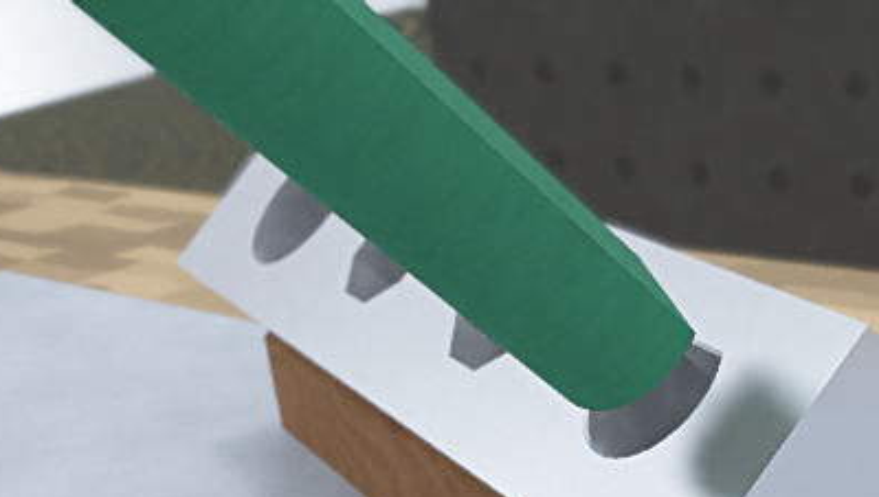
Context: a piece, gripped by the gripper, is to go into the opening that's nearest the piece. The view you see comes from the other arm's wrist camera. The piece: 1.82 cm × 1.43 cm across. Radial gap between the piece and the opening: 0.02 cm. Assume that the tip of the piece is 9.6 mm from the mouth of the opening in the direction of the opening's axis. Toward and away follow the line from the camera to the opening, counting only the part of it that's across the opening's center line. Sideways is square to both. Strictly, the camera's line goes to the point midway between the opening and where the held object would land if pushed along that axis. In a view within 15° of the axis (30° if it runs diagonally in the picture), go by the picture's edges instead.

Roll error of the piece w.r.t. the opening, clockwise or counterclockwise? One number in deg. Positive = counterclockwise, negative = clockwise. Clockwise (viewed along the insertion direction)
-17.3
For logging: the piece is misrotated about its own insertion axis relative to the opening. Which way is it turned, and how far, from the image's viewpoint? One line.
clockwise 17.3 degrees
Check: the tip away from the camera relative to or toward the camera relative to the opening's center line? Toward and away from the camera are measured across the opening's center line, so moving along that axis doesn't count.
Toward
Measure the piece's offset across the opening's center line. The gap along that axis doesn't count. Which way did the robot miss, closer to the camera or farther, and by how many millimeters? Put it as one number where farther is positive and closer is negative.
-5.8 mm
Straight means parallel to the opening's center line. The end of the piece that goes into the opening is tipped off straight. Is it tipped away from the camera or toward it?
away
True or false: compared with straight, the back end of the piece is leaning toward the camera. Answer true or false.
true
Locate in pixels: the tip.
[628, 330]
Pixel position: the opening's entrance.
[651, 379]
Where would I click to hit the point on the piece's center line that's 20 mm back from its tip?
[496, 214]
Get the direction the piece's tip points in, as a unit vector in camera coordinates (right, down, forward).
[0.57, 0.45, 0.69]
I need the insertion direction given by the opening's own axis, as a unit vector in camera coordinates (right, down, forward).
[0.63, 0.49, 0.61]
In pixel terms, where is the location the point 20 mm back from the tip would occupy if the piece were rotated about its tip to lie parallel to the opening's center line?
[485, 208]
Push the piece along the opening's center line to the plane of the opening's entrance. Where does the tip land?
[689, 382]
